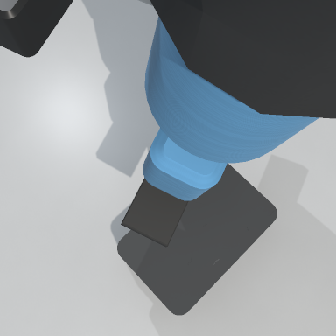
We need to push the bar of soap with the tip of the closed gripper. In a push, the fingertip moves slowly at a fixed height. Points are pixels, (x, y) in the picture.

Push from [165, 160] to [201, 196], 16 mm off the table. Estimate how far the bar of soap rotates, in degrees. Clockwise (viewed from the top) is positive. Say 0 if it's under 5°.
20
